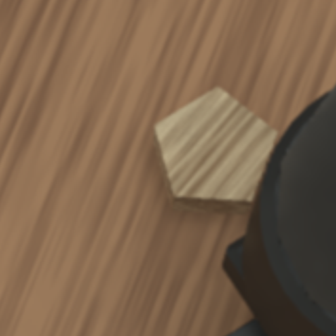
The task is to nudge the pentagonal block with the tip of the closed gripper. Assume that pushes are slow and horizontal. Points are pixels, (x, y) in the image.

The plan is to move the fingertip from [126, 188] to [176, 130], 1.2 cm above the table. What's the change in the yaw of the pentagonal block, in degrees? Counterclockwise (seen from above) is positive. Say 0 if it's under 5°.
-34
